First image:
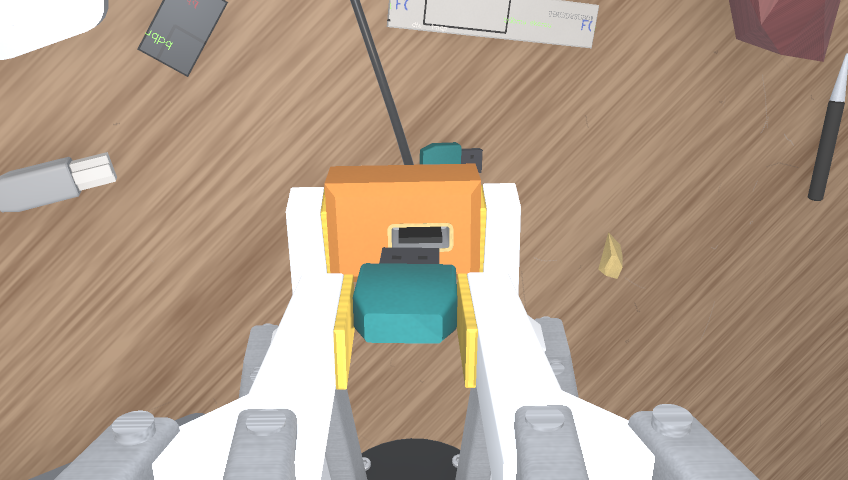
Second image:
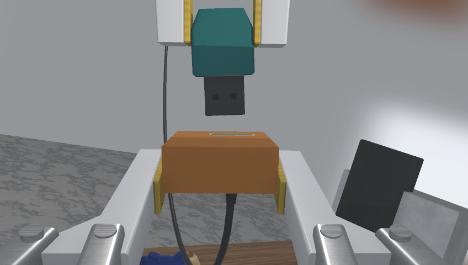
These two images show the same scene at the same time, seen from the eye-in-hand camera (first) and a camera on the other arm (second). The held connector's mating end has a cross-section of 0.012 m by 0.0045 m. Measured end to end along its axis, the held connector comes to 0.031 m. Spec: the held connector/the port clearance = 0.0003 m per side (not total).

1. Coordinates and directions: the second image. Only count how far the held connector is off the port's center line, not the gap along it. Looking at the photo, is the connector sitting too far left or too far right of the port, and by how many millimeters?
Too far left, 2.2 mm
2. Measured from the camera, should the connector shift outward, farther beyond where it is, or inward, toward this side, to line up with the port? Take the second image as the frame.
Outward
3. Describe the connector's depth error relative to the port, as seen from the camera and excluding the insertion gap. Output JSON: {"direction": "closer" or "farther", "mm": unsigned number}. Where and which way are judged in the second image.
{"direction": "closer", "mm": 1.9}
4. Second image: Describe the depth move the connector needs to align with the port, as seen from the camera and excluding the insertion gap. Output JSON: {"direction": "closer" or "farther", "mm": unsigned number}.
{"direction": "farther", "mm": 1.9}
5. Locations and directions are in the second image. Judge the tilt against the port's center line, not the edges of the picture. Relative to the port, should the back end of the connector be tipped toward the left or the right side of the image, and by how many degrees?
Toward the right side, 3 degrees
